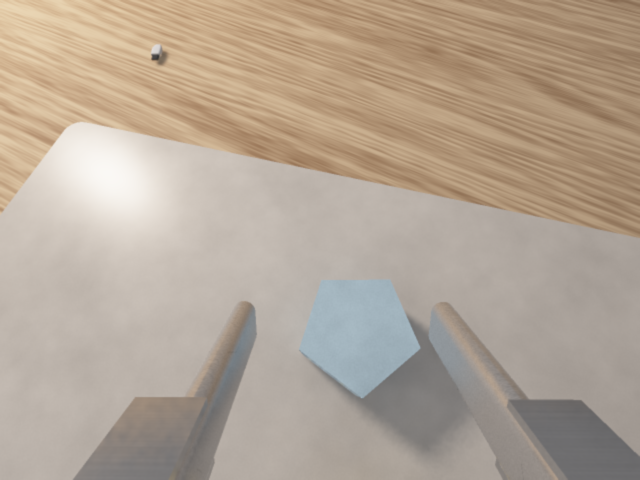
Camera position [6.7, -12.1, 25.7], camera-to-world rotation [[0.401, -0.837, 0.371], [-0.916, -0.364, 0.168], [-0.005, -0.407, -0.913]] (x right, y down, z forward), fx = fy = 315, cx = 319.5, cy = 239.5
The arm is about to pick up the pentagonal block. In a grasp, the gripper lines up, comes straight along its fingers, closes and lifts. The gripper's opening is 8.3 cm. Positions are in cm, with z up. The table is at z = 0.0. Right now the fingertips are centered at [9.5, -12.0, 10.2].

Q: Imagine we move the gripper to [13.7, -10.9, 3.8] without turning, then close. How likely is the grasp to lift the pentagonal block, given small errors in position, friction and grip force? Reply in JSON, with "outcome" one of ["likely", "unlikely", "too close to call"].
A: {"outcome": "too close to call"}

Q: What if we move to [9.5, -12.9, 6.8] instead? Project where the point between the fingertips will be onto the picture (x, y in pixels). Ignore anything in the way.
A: [353, 338]

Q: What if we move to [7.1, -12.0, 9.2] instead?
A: [322, 371]

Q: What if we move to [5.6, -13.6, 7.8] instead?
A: [341, 414]

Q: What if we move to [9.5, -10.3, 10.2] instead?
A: [310, 307]
